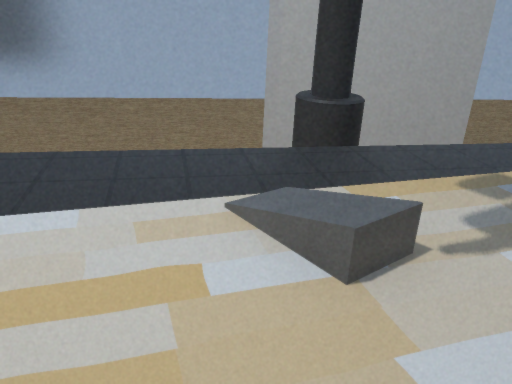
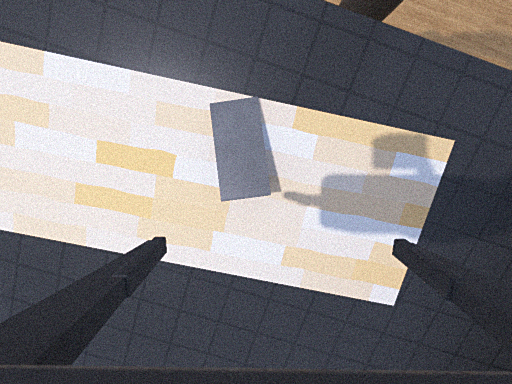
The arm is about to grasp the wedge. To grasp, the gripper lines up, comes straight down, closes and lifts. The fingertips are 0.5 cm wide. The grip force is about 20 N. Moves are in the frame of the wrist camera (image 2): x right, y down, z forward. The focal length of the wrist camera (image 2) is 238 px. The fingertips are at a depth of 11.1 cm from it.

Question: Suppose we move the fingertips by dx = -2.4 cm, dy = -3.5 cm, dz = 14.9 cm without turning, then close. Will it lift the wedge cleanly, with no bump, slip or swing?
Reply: Yes

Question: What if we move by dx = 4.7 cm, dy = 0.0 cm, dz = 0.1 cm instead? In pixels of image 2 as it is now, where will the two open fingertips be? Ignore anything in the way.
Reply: (267, 244) and (492, 246)
